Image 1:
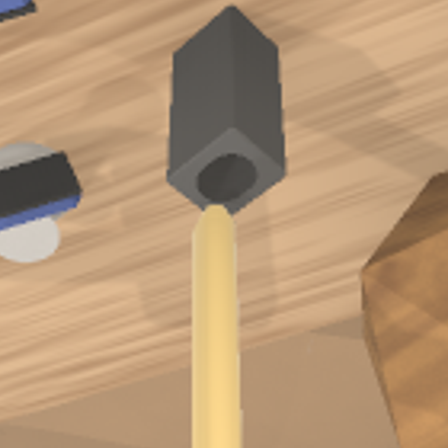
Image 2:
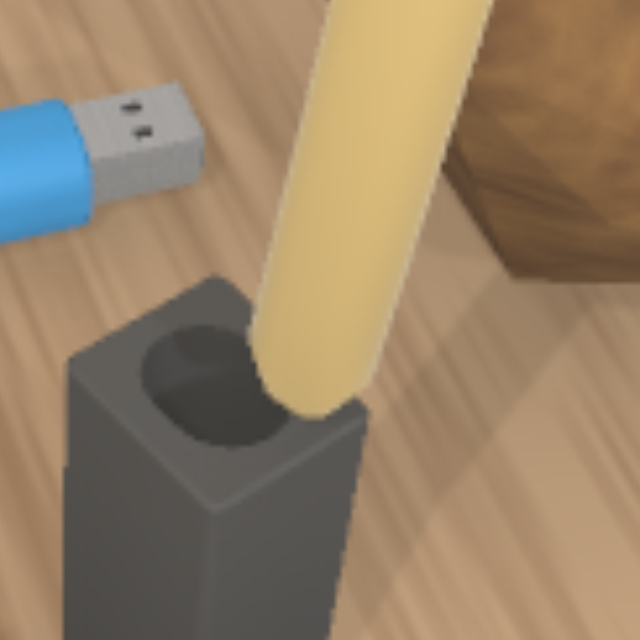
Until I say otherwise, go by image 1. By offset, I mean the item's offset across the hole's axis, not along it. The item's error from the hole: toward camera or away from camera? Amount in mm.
Away from camera, 5.7 mm.
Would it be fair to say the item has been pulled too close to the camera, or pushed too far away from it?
pushed
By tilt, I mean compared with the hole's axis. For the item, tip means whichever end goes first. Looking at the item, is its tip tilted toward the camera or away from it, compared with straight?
toward
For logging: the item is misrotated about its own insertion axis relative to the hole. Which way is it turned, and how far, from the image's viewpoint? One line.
counterclockwise 15.8 degrees
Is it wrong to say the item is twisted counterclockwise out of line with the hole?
No
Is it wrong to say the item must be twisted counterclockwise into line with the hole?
Yes
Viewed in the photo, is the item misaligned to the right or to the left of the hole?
Left
